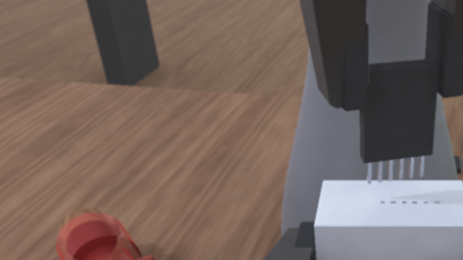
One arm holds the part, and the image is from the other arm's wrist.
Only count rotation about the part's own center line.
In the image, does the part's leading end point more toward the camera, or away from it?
Away

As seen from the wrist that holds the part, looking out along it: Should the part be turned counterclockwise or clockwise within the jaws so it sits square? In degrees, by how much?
Counterclockwise, 4°

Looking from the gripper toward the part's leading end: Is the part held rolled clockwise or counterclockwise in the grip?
Clockwise

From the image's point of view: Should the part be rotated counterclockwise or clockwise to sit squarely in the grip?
Counterclockwise
